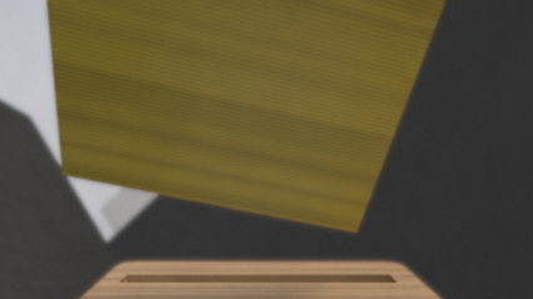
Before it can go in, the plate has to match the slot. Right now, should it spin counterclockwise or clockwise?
clockwise

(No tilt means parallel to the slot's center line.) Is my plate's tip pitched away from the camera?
Yes.

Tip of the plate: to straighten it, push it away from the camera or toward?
Toward

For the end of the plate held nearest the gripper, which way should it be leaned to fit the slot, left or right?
left

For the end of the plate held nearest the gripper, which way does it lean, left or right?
right

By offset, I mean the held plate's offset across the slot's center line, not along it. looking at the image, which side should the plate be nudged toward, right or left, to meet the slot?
right

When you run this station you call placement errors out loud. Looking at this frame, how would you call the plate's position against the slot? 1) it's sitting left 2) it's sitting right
1

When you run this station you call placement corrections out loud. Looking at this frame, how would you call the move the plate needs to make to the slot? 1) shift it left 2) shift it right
2
